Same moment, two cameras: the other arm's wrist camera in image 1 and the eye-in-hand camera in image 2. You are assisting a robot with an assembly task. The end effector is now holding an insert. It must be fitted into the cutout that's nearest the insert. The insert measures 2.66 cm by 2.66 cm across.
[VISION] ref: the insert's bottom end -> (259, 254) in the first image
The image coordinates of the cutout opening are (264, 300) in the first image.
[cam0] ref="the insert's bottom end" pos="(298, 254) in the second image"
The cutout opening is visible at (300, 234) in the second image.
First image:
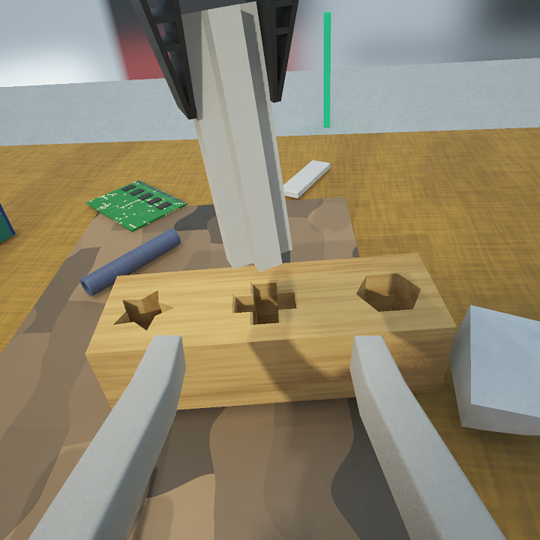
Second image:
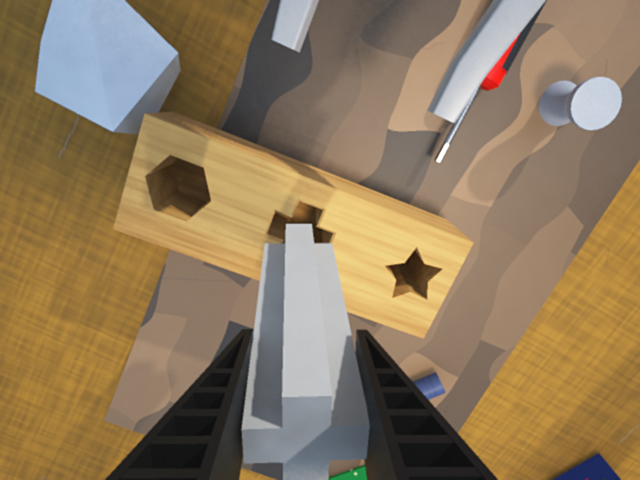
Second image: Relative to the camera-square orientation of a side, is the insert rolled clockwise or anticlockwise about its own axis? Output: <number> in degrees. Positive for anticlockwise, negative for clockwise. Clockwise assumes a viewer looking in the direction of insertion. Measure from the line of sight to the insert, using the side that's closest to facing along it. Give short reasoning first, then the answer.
Across its leading end, its midline runs from (264, 254) to (331, 254)
Square to the camera, that would run from (265, 256) to (331, 253)
So it's rolled about 2° clockwise
Final answer: -2
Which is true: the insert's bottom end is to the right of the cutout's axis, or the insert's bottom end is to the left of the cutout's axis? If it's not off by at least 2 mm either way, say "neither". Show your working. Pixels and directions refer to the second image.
Leading end at (298, 254), cutout at (300, 234)
Gap along the axis ≈ 25.5 mm
Pushed straight in, it lands at (299, 236)
Its miss has a component of 0.3 px to the left
Scale that way ≈ 2.21 px/mm
Offset = 0.3 / 2.21 = 0.1 mm
Final answer: neither
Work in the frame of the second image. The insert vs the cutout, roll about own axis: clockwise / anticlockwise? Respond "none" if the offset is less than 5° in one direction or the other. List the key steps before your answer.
Across its leading end, its midline runs from (264, 254) to (331, 254)
Matched to the cutout, that would run from (266, 244) to (329, 265)
So it's rolled about 21° anticlockwise
Final answer: anticlockwise
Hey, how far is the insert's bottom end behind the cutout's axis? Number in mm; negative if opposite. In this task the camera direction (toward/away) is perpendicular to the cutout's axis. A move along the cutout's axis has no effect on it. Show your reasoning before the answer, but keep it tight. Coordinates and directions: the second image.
The second image: leading end at (298, 254), cutout at (300, 234)
The first image: leading end at (259, 254), cutout at (264, 300)
Let g be the gap along the axis, d the offset away from the second image's camera, and s the offset to the right in the second image
s ≈ -0.1 mm
In the second image it looks 8.2 mm out along the axis: 0.29 g + 0.96 d = 8.2
In the first image it looks 19.9 mm out along the axis: 0.75 g + 0.63 d - 0.17 s = 19.9
Solving: g = 25.9 mm, d = 0.7 mm
Final answer: 0.7
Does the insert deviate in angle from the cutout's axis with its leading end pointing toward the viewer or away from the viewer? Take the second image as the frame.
toward
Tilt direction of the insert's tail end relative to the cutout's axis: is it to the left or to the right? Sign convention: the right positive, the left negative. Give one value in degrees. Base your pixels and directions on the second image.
2
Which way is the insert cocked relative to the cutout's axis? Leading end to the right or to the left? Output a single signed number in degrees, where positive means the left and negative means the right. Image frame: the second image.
2
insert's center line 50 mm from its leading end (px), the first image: (236, 137)
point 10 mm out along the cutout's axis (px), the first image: (263, 283)
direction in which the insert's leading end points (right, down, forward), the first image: [0.15, 0.84, 0.52]
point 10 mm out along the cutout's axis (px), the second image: (299, 240)
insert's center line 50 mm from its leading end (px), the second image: (301, 329)
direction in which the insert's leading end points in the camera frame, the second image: [-0.06, -0.41, 0.91]
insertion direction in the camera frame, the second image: [-0.03, -0.30, 0.95]
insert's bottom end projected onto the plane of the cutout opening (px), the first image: (264, 299)
